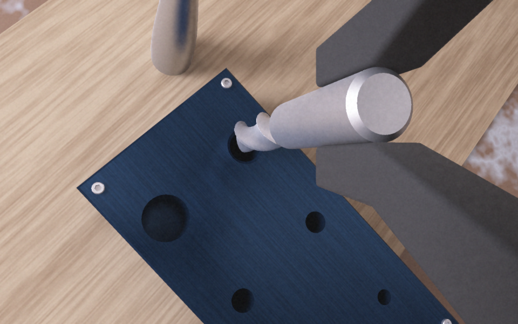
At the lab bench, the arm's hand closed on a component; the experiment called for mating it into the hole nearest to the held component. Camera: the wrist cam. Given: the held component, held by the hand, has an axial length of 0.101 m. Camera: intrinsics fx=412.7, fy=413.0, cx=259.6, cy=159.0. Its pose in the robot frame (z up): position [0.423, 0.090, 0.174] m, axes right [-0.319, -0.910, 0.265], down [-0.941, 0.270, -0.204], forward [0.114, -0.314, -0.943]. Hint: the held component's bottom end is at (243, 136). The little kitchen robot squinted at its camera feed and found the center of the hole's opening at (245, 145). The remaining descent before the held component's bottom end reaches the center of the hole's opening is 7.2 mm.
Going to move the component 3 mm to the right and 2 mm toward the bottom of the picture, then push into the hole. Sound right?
No. Tilt the component's back end 12° toward the top of the picture, pivoting on its lower end. Then make that move, and slide it straight in.
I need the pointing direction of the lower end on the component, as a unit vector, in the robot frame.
[0.19, -0.06, -0.98]
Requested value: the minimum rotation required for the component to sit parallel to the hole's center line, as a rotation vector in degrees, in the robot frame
[3, 11, 0]
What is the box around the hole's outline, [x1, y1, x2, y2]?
[230, 130, 260, 161]
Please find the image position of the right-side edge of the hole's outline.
(260, 146)
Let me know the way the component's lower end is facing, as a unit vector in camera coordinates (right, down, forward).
[-0.27, 0.00, 0.96]
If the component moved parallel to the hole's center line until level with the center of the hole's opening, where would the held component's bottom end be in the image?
(239, 141)
